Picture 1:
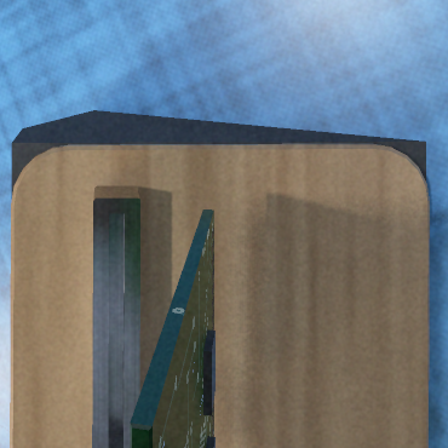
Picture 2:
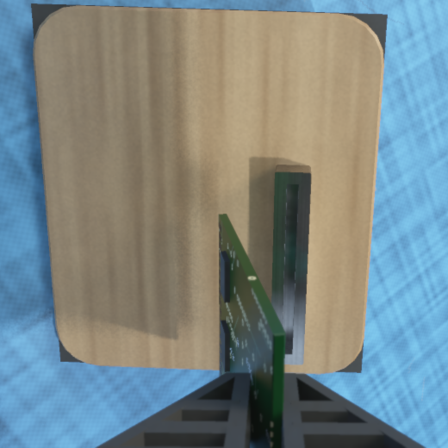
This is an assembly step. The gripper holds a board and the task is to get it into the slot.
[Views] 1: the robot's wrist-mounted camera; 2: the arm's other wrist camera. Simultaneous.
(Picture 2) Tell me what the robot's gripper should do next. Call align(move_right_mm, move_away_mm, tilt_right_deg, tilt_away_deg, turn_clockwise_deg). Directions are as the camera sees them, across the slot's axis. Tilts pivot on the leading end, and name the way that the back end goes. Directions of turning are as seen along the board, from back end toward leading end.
align(13.0, -5.5, -15, 2, 0)
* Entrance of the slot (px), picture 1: (116, 336)
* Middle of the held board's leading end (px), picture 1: (208, 340)
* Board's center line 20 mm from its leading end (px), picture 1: (192, 427)
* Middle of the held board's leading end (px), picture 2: (222, 303)
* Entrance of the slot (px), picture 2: (289, 272)
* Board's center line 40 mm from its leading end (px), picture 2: (261, 421)
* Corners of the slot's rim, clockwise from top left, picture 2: (286, 184), (298, 184), (292, 354), (281, 354)
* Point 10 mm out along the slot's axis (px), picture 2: (289, 291)
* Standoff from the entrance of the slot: 8.6 mm
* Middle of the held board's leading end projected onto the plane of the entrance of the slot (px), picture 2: (227, 286)
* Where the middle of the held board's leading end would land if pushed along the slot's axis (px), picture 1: (200, 312)
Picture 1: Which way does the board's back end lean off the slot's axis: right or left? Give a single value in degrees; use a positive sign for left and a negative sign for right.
14
